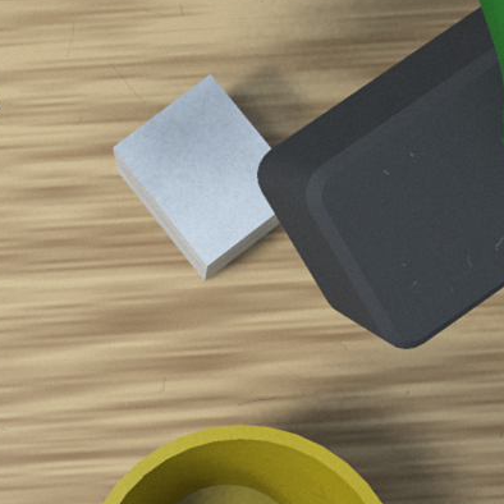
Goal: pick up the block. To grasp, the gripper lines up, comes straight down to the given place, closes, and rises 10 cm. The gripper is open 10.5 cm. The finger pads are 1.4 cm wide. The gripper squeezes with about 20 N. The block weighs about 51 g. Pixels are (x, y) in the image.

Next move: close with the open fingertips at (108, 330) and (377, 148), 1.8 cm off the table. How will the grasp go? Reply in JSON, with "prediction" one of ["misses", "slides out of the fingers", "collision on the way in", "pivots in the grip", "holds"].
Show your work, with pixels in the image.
Way in: clear.
The fingers overlap it by 1.2 cm from their tips.
Width at the pads: 3.8 cm
Once gripped, the pads press on it head-on.
Weight: about 51 g
Center of mass: (207, 180), 2.2 cm horizontally from the middle of where it's gripped
The pads can hold that.
Answer: {"prediction": "holds"}
